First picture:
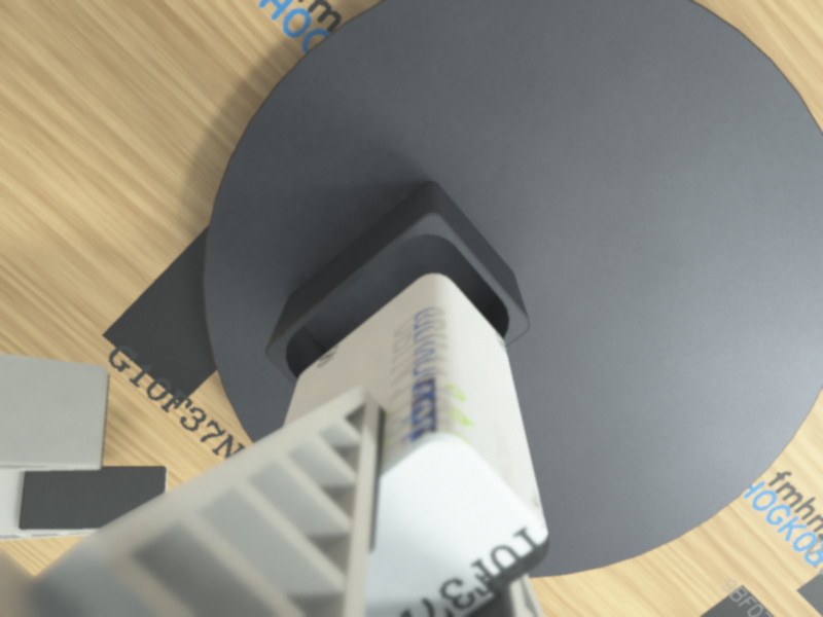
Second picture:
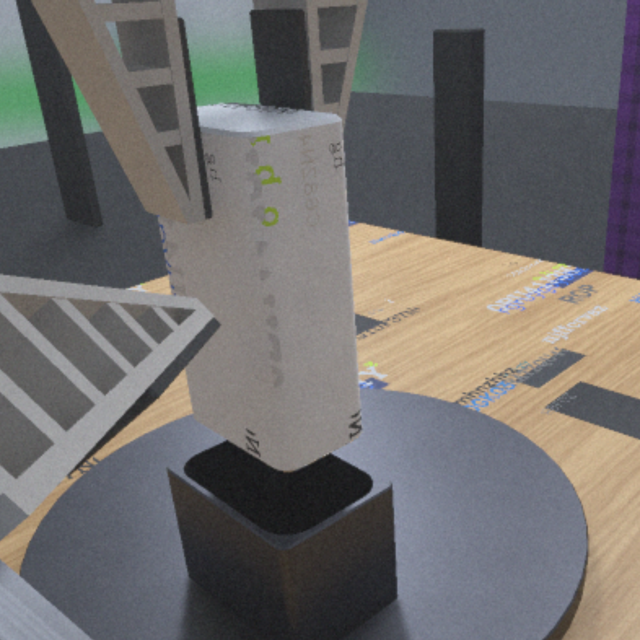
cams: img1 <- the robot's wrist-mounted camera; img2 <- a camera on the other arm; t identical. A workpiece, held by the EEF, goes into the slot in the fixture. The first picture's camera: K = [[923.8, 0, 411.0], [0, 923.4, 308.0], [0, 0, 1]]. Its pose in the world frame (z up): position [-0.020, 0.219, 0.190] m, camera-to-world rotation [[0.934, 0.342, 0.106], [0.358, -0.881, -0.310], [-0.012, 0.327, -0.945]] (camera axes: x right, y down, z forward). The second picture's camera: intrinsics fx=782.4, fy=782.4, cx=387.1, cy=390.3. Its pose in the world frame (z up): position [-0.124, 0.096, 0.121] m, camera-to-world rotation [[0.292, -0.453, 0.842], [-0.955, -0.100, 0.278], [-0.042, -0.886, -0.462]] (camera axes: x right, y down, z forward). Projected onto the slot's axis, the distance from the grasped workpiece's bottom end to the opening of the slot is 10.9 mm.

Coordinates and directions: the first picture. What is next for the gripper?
It's lined up and straight, so guide it straight in.
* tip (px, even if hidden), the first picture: (400, 367)
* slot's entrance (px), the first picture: (396, 338)
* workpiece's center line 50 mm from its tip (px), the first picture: (390, 529)
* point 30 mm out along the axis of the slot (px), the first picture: (391, 409)
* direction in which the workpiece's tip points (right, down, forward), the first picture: [0.01, -0.33, 0.94]
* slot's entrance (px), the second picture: (276, 474)
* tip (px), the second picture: (276, 425)
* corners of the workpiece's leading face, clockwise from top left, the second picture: (191, 417), (266, 385), (365, 434), (287, 475)
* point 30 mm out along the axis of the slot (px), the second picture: (258, 340)
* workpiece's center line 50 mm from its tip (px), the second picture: (244, 171)
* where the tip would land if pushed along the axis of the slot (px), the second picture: (281, 471)
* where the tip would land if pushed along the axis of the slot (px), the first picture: (401, 344)

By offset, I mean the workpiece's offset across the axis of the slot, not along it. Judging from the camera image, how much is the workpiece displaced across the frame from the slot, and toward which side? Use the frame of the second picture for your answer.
1.2 mm toward the right

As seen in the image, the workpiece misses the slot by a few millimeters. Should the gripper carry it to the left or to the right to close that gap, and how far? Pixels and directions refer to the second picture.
To the left, 1.2 mm
